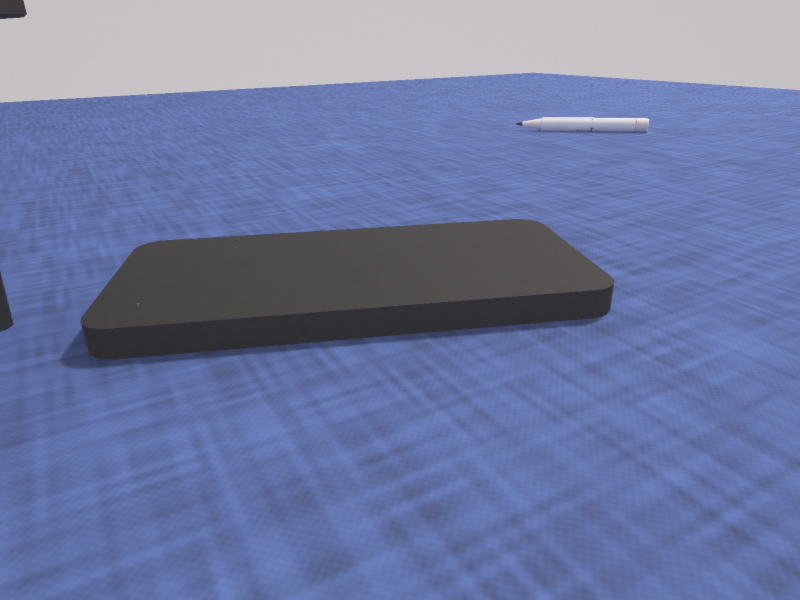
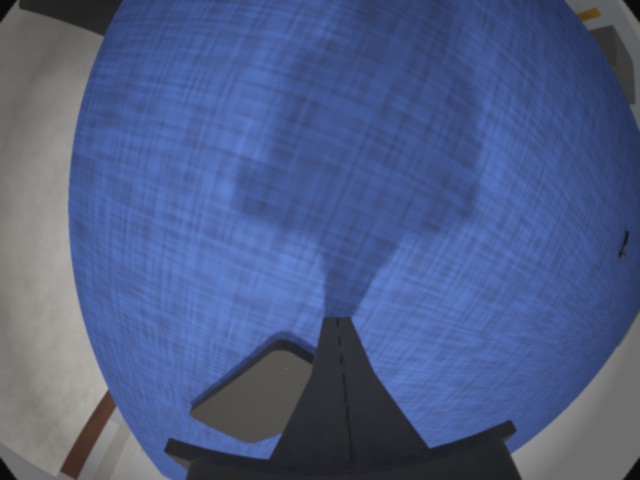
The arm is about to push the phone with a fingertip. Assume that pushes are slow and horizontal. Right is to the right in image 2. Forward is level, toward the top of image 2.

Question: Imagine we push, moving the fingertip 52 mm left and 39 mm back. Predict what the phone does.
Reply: It slides, and turns counterclockwise by about 15° (seen from above).
